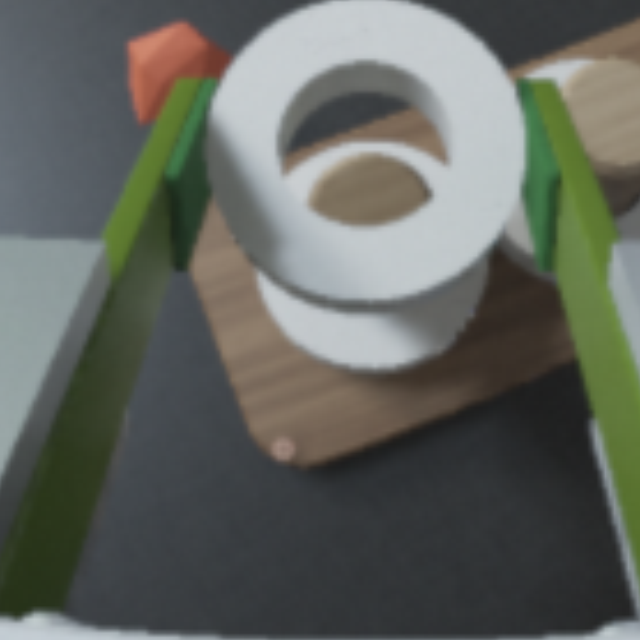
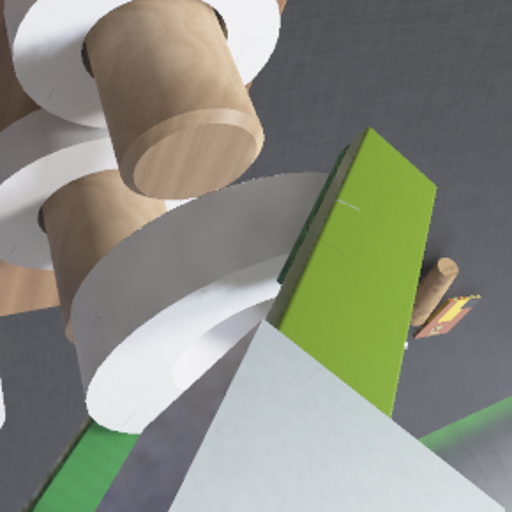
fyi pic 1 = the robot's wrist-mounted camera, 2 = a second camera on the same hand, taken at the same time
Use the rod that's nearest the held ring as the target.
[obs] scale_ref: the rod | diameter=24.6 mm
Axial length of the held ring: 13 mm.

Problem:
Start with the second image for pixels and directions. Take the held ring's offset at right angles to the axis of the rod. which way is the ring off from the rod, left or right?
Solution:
right
